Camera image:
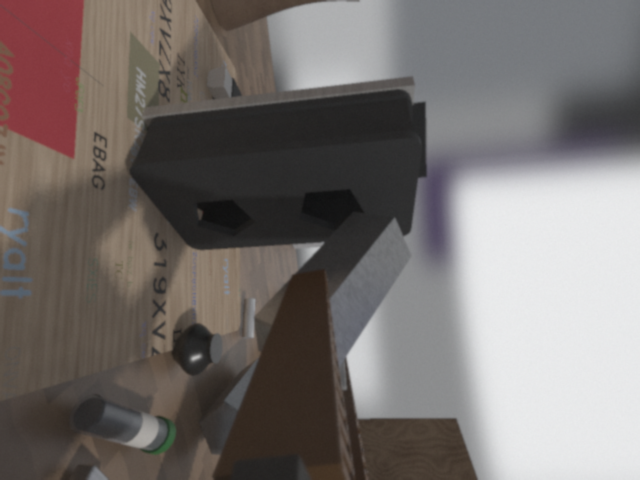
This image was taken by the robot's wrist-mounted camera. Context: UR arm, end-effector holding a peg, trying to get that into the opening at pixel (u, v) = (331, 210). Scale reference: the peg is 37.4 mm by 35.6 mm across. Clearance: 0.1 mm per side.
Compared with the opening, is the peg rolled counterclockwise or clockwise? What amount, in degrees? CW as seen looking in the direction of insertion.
11° counterclockwise
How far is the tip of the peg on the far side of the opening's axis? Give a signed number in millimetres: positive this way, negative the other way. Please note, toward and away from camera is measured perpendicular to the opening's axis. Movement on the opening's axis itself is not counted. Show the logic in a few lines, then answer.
Tip at (378, 238), opening at (331, 210)
Gap along the axis ≈ 17.4 mm
Pushed straight in, it lands at (375, 213)
Its miss has a component of 5.5 px away from the camera
Scale that way ≈ 1.12 px/mm
Offset = 5.5 / 1.12 = 4.9 mm
So: +4.9
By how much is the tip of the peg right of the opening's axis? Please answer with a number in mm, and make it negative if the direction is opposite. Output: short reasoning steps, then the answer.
Tip at (378, 238), opening at (331, 210)
Gap along the axis ≈ 17.4 mm
Pushed straight in, it lands at (375, 213)
Its miss has a component of 44.6 px right
Scale that way ≈ 1.8 px/mm
Offset = 44.6 / 1.8 = 24.8 mm
So: +24.8
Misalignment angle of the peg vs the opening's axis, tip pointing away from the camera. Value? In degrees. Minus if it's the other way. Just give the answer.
+18
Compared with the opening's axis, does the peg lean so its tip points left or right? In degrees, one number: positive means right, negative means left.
+30
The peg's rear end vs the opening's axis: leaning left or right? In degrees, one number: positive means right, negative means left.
-30
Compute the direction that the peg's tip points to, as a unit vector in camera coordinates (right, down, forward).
[0.54, -0.56, 0.63]
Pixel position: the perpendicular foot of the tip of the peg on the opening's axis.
(331, 235)
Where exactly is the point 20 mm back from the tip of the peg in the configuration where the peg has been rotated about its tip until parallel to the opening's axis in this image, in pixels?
(381, 271)
